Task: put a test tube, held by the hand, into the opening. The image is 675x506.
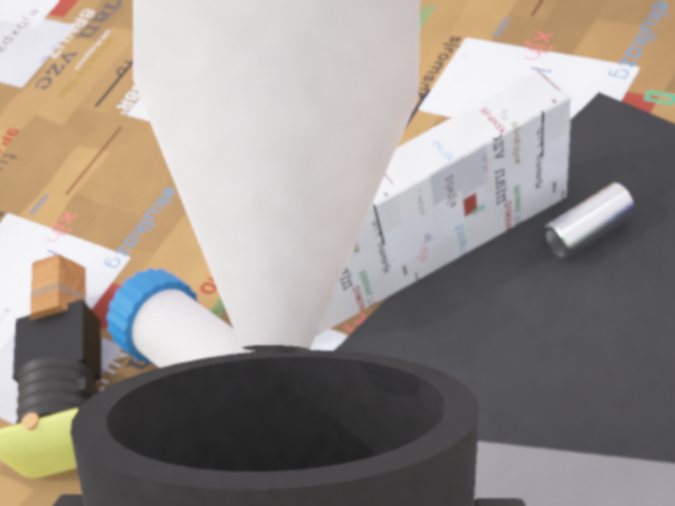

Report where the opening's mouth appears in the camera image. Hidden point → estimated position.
(278, 402)
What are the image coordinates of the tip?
(276, 348)
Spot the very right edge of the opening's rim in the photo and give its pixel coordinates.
(441, 394)
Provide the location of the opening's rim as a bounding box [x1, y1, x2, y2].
[106, 356, 445, 471]
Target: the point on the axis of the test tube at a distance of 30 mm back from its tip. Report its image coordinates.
(279, 17)
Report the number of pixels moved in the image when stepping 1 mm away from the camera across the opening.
3.7
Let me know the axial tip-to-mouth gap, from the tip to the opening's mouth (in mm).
3.3 mm
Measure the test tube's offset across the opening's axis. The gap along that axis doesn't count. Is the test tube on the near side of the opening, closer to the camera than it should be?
No
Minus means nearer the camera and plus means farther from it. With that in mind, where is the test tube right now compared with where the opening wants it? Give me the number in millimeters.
+6.1 mm
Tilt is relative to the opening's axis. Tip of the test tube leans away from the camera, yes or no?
No
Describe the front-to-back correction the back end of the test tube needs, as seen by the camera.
Leaning toward the camera
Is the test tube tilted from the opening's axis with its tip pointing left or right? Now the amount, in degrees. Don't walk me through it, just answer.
Left, 4.1 degrees
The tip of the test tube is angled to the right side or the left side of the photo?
It is angled to the left side.
